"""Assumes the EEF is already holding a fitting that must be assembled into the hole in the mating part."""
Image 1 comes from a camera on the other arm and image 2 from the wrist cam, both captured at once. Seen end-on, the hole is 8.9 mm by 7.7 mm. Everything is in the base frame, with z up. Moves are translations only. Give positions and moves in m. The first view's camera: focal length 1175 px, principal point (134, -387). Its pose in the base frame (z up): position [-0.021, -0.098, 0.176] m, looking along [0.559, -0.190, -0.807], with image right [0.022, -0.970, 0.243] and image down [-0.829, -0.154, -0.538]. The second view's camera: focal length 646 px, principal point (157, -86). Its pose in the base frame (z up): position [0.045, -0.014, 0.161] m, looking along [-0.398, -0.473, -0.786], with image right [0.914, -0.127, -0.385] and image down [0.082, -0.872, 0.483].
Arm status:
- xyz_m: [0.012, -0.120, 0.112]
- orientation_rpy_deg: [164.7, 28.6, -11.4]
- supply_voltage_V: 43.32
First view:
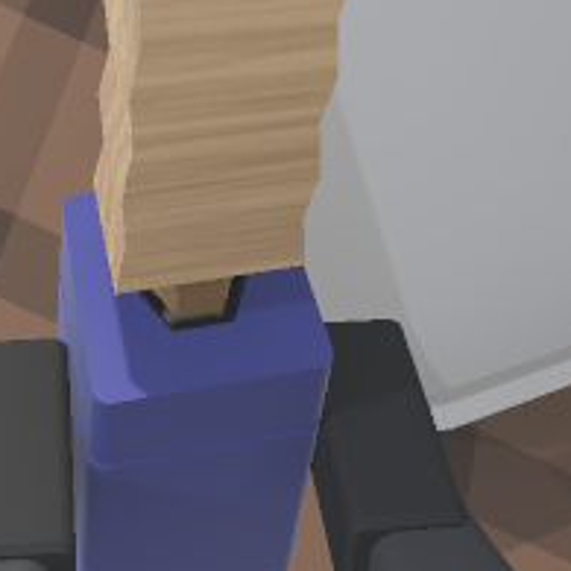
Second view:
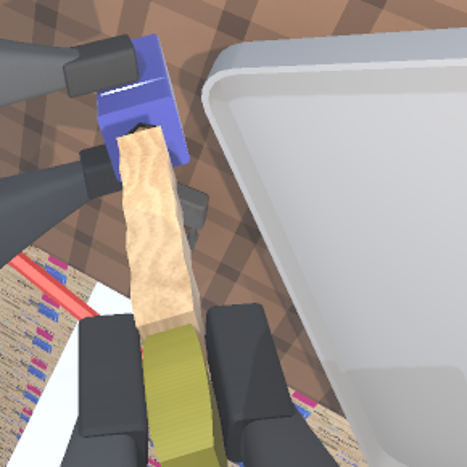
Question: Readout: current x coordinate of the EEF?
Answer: 0.012
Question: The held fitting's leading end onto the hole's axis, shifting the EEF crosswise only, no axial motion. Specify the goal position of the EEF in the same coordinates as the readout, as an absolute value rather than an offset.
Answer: [0.012, -0.120, 0.112]
